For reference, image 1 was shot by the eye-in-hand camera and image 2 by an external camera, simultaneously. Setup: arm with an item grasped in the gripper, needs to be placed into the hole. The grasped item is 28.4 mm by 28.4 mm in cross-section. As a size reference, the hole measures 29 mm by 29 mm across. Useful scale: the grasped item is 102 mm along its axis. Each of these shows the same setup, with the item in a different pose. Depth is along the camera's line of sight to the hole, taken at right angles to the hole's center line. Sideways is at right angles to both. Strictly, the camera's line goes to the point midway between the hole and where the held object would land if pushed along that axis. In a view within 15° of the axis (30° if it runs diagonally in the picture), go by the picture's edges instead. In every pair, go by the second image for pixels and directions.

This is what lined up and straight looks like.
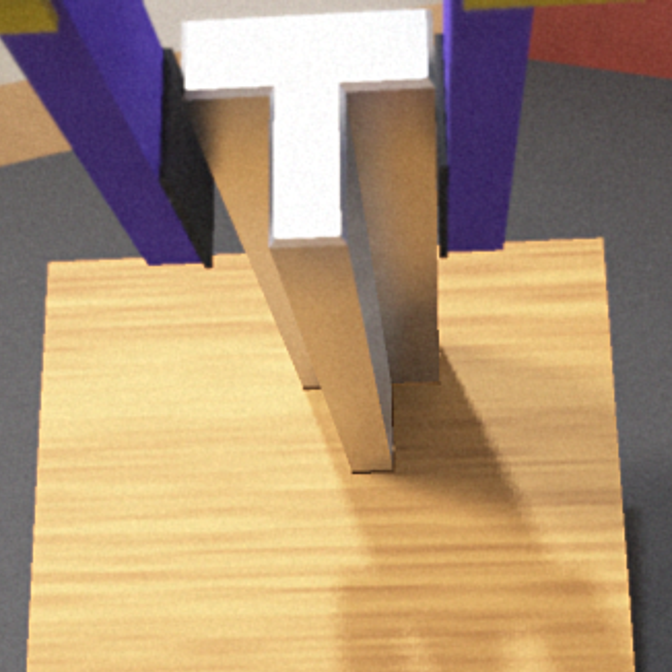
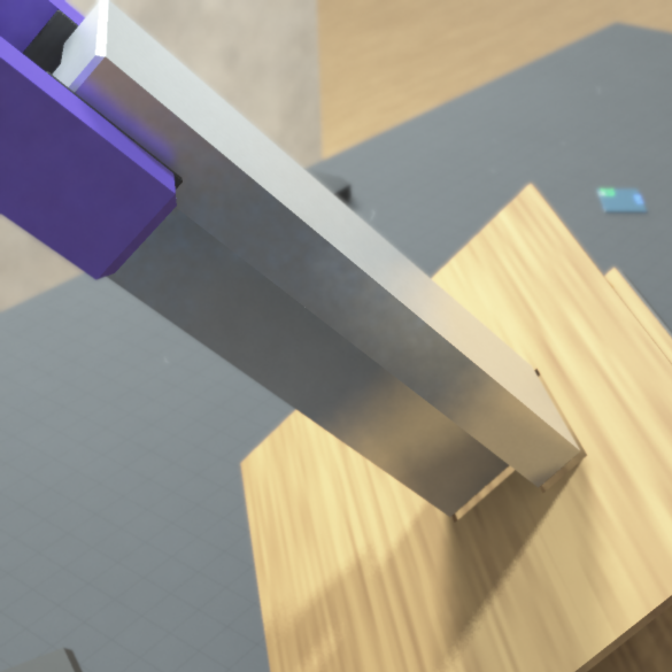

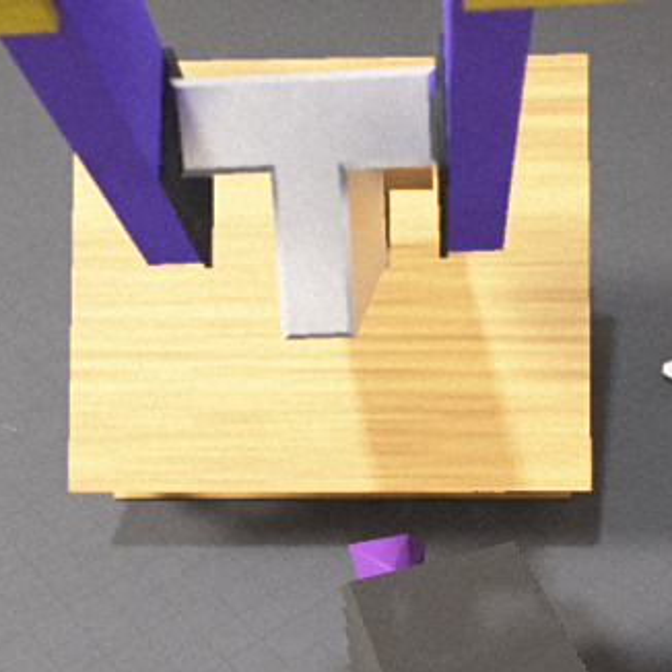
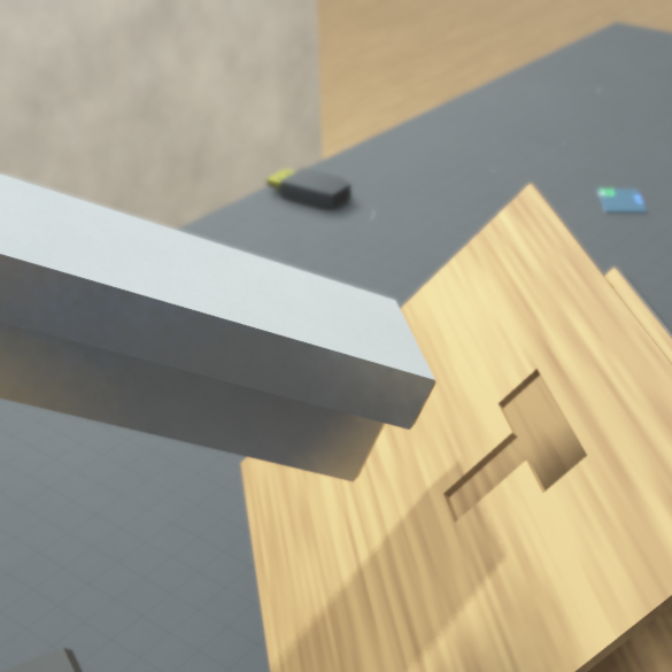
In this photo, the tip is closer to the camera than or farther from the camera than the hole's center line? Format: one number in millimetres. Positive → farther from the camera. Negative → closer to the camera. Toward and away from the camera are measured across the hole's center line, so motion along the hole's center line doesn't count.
+1.5
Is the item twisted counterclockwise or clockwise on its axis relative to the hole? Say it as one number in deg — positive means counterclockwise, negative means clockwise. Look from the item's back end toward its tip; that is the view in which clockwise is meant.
+1.9
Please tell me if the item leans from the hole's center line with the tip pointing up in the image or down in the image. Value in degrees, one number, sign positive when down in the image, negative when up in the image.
-19.8
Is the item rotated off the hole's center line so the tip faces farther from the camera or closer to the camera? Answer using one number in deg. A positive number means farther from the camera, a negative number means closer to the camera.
-6.0

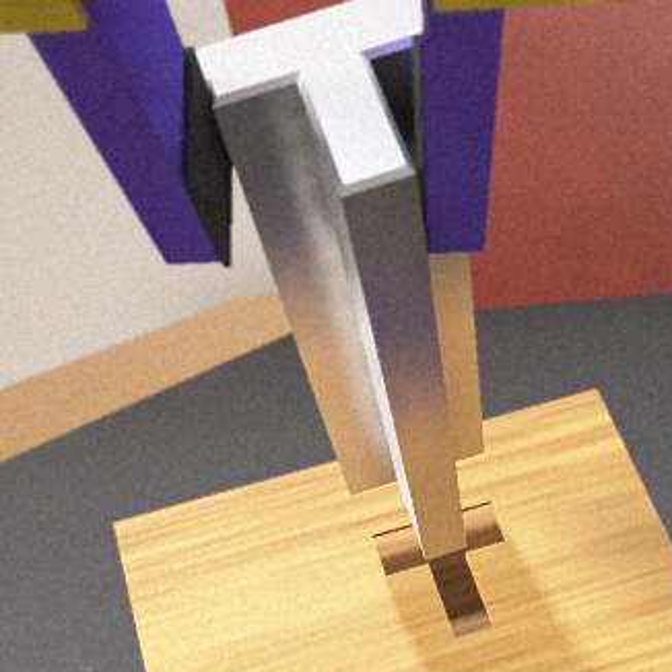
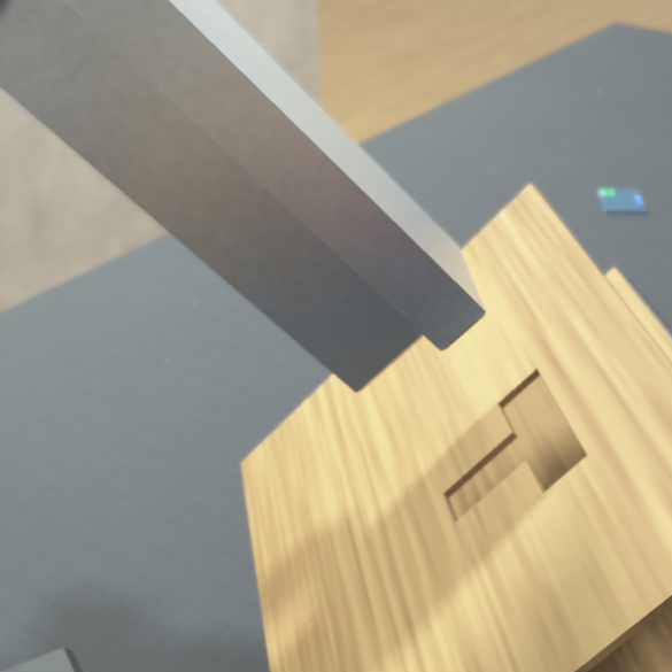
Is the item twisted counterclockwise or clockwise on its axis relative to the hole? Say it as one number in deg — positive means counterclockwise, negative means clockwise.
-1.0
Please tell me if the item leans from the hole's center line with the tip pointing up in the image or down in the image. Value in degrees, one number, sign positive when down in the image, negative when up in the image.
+3.4
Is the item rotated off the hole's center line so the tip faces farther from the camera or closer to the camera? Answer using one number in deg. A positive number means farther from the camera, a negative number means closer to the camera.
-6.3

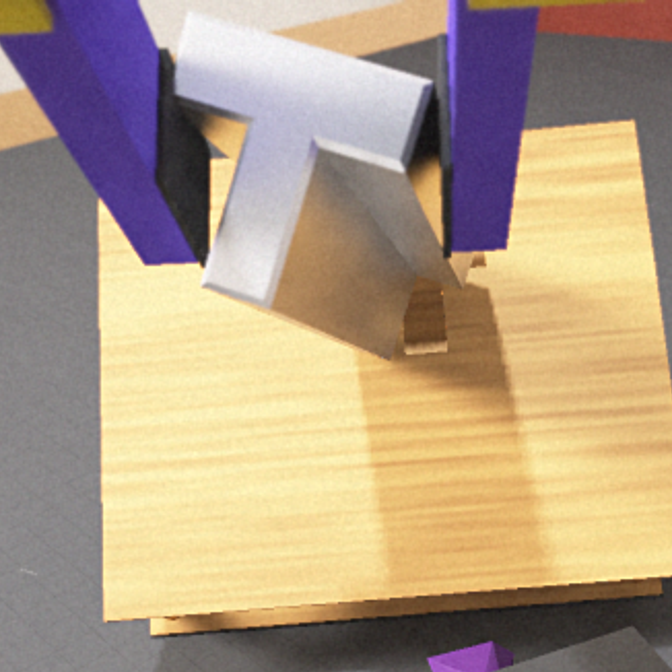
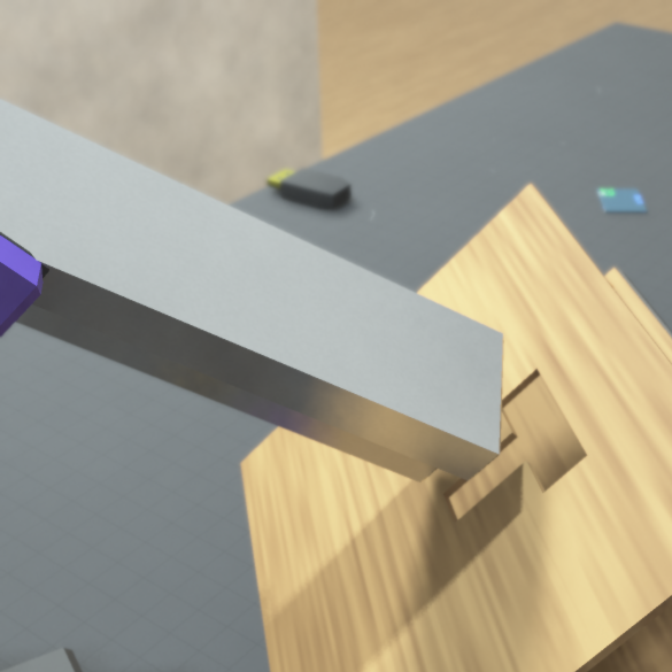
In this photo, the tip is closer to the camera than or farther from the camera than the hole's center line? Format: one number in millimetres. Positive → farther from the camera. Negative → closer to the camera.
+6.6
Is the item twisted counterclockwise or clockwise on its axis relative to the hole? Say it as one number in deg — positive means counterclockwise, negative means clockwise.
-23.7
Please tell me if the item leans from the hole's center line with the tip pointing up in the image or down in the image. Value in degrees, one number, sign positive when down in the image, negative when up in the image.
-13.5
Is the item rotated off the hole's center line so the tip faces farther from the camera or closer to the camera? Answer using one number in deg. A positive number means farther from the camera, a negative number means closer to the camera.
-10.8
